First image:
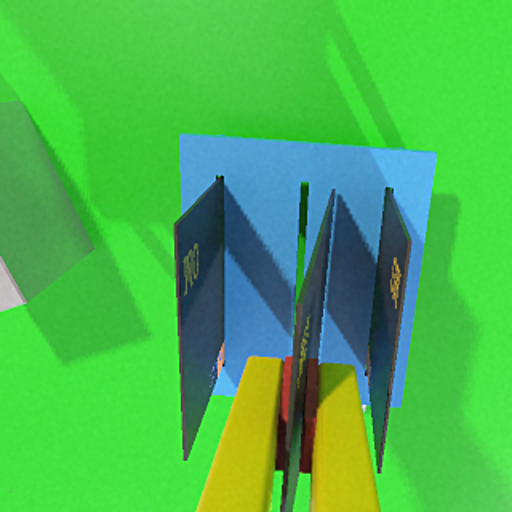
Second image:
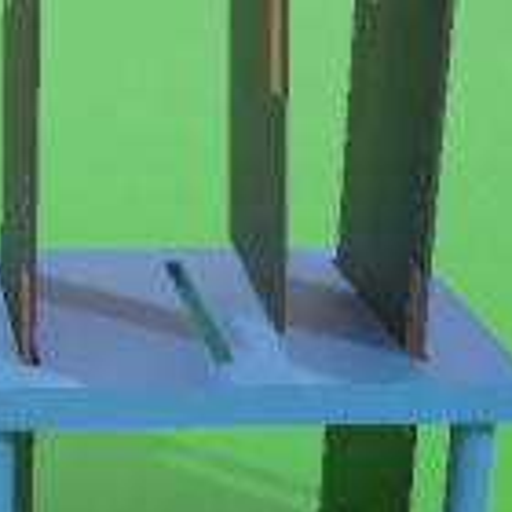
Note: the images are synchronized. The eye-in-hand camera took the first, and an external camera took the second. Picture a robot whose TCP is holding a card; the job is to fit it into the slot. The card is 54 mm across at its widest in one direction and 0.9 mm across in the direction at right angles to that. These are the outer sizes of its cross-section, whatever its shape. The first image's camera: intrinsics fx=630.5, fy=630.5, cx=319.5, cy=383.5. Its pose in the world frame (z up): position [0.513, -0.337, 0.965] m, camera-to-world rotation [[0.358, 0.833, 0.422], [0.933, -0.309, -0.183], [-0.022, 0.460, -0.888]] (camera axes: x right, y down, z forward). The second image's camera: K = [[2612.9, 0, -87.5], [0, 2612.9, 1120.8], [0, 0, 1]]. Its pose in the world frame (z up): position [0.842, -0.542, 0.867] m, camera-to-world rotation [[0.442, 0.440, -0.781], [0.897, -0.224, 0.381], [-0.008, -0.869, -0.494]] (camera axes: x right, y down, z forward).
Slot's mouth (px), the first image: (299, 282)
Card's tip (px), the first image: (324, 288)
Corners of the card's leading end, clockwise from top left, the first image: (331, 193), (335, 194), (317, 370), (314, 370)
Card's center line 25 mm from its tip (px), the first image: (316, 321)
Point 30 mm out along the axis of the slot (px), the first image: (293, 322)
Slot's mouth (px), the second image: (196, 308)
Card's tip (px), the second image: (254, 282)
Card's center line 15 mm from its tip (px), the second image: (255, 154)
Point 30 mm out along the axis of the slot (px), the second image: (208, 47)
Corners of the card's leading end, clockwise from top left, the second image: (229, 240), (236, 239), (284, 331), (276, 332)
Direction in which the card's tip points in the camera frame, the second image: [0.06, 0.87, 0.50]
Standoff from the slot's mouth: 0.0030 m
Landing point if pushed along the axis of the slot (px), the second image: (253, 308)
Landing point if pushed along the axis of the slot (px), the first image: (324, 284)
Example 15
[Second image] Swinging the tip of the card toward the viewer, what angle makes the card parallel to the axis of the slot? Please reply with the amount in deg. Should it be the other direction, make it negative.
+1
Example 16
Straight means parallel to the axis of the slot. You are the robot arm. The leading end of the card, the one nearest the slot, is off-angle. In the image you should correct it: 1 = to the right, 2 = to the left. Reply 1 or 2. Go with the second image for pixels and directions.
2
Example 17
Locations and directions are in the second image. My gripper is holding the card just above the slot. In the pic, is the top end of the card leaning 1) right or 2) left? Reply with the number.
2
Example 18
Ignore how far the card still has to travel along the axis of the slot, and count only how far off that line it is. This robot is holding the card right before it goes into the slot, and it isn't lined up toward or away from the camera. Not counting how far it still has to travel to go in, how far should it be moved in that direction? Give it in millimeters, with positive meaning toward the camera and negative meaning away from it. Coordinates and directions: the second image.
+0.9 mm
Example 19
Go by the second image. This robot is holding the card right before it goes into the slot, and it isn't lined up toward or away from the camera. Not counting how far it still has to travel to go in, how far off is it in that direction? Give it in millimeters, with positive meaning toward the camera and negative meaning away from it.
-0.9 mm
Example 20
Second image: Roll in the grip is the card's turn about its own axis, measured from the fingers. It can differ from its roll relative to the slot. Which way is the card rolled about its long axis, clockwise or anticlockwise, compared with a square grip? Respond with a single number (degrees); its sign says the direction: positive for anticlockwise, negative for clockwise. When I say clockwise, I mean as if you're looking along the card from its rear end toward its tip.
0
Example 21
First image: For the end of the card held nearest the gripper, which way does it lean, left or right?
left
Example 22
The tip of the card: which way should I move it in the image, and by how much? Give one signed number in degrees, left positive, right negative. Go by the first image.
3°
